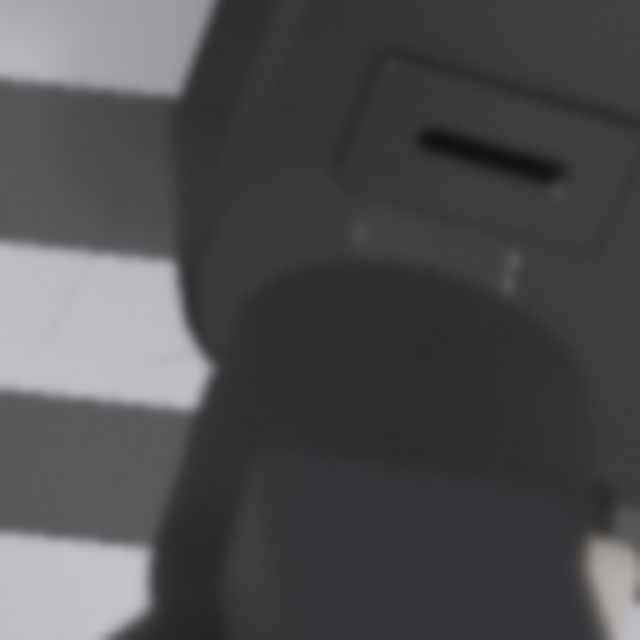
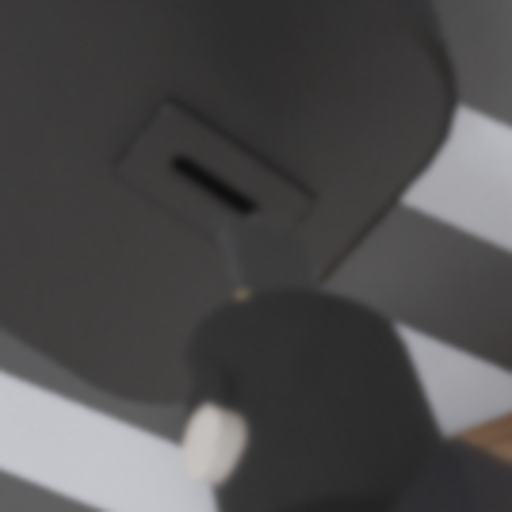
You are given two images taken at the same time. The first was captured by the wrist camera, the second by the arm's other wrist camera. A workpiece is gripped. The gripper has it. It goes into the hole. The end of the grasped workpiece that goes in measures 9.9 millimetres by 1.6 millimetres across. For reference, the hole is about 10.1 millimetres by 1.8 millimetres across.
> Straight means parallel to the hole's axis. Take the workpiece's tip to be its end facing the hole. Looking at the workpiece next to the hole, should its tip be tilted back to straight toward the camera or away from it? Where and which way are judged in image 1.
Its tip should be tilted back toward the camera.
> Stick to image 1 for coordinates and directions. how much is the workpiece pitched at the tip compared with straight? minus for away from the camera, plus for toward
-8°
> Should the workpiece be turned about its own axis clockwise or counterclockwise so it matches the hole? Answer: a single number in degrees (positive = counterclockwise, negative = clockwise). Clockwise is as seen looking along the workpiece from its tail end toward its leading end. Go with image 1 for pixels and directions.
-7
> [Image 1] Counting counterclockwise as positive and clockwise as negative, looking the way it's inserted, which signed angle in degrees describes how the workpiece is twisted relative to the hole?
7°
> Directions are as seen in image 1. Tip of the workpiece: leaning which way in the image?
Right
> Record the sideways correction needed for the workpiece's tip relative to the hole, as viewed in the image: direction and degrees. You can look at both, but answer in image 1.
Left, 11°
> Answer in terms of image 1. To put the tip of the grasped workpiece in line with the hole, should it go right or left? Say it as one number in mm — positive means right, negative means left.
4.7
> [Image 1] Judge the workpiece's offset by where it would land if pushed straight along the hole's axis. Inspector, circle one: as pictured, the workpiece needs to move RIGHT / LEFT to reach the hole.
Right
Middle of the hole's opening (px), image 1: (492, 162)
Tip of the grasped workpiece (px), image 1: (437, 235)
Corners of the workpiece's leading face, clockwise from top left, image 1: (369, 205), (511, 246), (505, 266), (363, 225)
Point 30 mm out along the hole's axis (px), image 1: (583, 460)
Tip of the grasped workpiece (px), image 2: (260, 230)
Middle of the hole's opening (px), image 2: (214, 189)
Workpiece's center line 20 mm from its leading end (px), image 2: (306, 381)
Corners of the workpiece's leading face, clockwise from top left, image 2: (223, 210), (304, 238), (296, 250), (215, 221)
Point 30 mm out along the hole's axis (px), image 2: (202, 372)
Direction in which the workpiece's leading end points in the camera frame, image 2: [-0.14, -0.52, 0.84]
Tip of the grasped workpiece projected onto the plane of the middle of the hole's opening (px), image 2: (260, 193)
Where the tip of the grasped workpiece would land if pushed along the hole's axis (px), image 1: (422, 176)
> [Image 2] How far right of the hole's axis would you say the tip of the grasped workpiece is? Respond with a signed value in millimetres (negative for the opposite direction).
4.7
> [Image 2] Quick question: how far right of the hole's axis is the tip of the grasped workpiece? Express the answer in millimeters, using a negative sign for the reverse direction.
4.7
